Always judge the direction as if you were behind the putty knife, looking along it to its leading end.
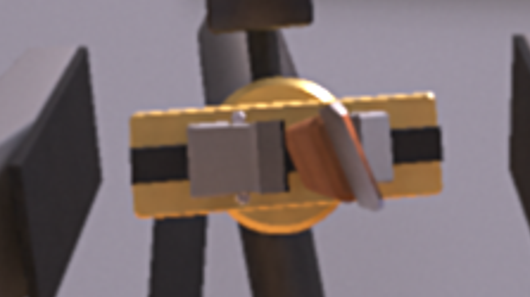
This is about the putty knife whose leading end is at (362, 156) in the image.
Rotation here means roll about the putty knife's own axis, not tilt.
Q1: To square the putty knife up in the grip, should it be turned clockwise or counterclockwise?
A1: Counterclockwise
